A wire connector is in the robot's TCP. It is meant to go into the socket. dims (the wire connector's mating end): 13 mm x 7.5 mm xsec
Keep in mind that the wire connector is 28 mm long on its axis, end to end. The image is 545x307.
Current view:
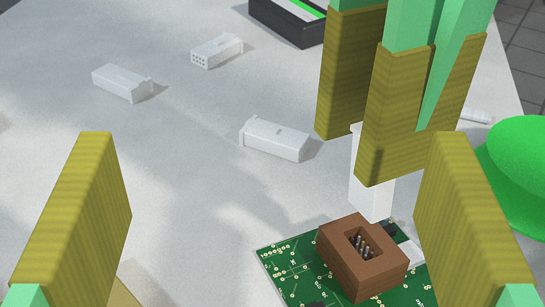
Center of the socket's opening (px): [363, 242]
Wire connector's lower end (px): [368, 208]
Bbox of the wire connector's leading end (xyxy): [347, 193, 391, 225]
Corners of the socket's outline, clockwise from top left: [342, 232], [361, 225], [384, 253], [364, 261]
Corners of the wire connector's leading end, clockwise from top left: [347, 200], [366, 193], [391, 217], [370, 225]
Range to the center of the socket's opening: 17.2 cm
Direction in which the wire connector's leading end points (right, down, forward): [0.03, 0.82, 0.58]
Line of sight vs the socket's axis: 41 deg
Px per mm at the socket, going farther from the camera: 2.3
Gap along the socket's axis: 14.6 mm
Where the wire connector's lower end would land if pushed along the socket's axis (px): [361, 239]

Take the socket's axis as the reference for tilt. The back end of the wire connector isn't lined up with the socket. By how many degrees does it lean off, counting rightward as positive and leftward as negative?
-5°

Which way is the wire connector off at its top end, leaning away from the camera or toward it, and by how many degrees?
Away from the camera, 4°

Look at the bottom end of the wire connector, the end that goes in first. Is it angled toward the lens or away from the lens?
toward

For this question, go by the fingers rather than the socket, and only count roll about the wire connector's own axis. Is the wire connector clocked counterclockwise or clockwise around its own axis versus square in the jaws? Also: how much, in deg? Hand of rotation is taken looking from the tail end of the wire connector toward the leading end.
0 deg
